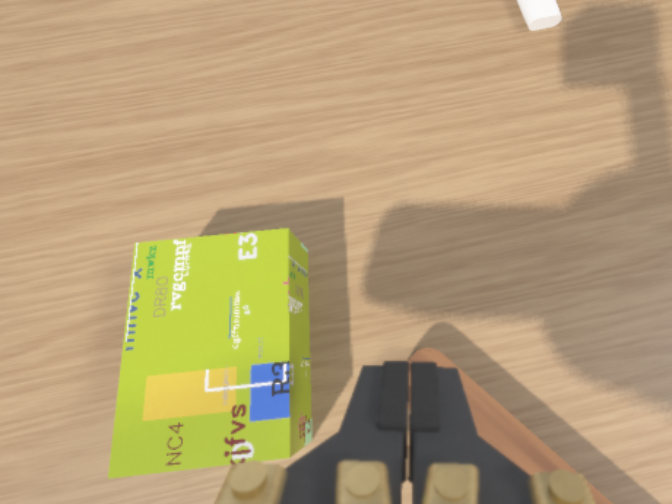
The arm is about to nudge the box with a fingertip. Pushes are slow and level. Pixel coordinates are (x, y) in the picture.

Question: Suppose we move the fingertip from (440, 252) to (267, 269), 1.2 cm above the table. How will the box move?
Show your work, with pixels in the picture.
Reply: In the picture, it goes mostly left.
The center of mass is at (225, 344).
The push's line passes above the center of mass.
Pushing left, above the center of mass, turns it counterclockwise.
Answer: It slides, and turns counterclockwise by about 25° (seen from above).
